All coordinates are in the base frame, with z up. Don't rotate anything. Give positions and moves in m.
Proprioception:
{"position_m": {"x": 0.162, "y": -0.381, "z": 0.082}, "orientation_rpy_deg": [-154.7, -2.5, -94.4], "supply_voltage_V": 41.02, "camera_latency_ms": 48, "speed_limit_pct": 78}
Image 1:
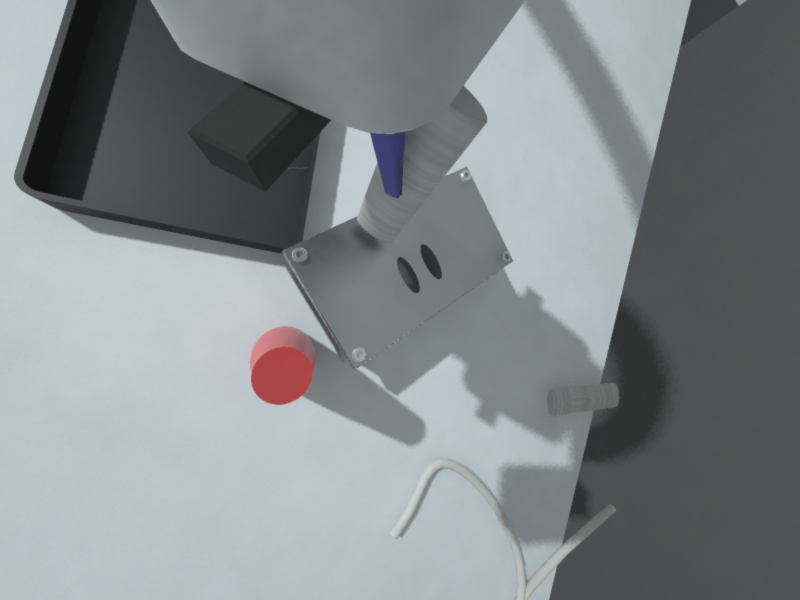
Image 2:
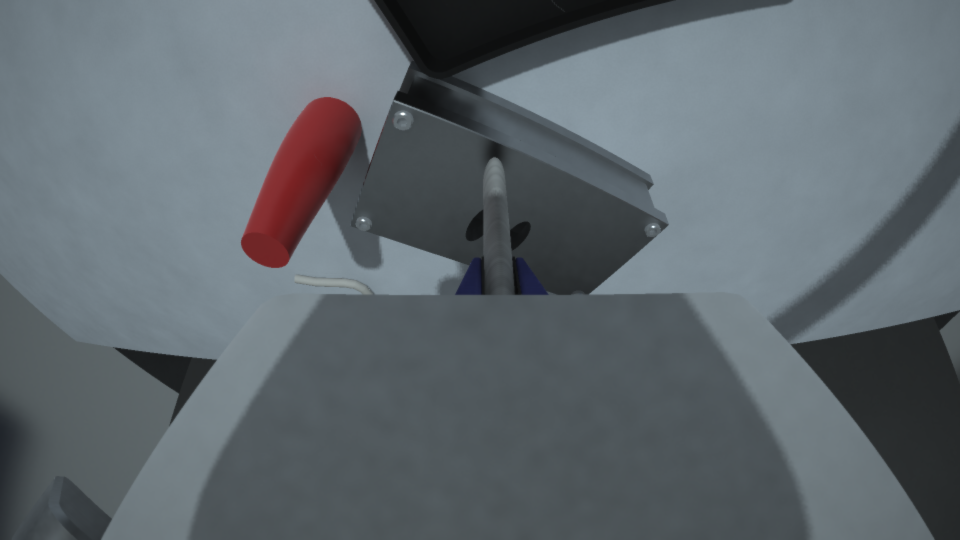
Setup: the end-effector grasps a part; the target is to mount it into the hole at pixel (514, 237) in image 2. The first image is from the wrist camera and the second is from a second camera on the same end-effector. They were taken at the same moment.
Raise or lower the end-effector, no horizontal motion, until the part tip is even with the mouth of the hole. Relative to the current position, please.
{"x": 0.000, "y": 0.000, "z": -0.008}
